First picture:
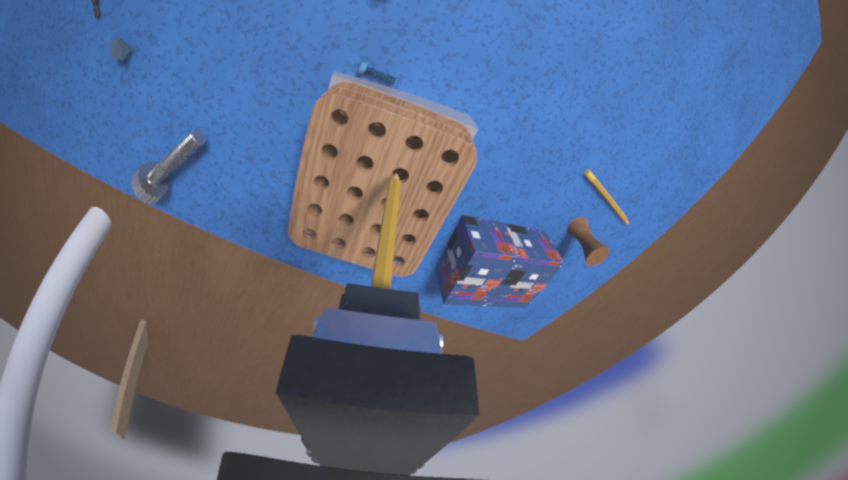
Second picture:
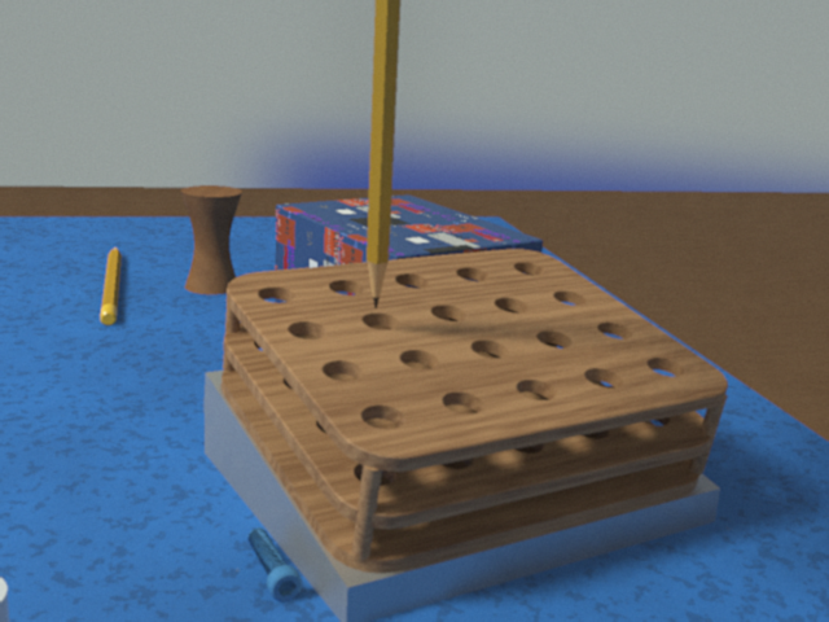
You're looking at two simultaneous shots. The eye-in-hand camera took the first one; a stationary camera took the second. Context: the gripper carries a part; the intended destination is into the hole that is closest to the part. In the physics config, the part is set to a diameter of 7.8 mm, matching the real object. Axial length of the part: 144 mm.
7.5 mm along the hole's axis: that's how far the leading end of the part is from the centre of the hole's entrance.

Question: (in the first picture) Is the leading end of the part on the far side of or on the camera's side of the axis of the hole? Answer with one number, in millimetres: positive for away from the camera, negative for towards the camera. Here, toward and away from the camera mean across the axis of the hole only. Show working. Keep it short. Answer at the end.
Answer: The first picture: leading end at (396, 173), hole at (400, 175)
The second picture: leading end at (375, 307), hole at (380, 321)
Let g be the gap along the axis, d the offset away from the first picture's camera, and s the offset to the right in the first picture
s ≈ -3.0 mm
In the first picture it looks -1.4 mm out along the axis: 0.48 g + 0.88 d + 0.01 s = -1.4
In the second picture it looks 4.0 mm out along the axis: 0.9 g + 0.31 d + 0.32 s = 4.0
Solving: g = 7.4 mm, d = -5.6 mm
Final answer: -5.6
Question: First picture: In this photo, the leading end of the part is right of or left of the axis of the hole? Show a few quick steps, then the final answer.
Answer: Leading end at (396, 173), hole at (400, 175)
Gap along the axis ≈ 7.5 mm
Pushed straight in, it lands at (397, 168)
Its miss has a component of 4.3 px left
Scale that way ≈ 1.45 px/mm
Offset = 4.3 / 1.45 = 3.0 mm
Final answer: left
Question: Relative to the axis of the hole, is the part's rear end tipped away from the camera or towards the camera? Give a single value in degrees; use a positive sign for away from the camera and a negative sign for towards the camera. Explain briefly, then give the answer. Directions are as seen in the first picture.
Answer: If it were straight, the part would be seen about 28° from end-on
It's seen about 22° from end-on
Its rear end leans 28 - 22 = 6° towards the camera, so its leading end points away from the camera
Final answer: -6
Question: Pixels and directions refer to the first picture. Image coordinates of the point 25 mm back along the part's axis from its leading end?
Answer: (393, 188)
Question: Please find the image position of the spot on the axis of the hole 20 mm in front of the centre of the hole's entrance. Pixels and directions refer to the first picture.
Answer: (398, 190)
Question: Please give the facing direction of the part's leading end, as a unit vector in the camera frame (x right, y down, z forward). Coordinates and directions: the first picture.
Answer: [-0.02, -0.56, 0.83]
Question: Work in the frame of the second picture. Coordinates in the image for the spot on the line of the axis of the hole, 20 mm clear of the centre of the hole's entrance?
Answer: (388, 265)
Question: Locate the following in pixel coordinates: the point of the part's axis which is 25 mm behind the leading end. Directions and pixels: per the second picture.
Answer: (378, 236)
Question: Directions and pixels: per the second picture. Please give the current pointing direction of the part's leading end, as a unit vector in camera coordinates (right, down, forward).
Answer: [-0.05, 0.87, 0.49]
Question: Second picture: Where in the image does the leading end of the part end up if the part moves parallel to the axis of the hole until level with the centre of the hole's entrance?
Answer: (373, 328)
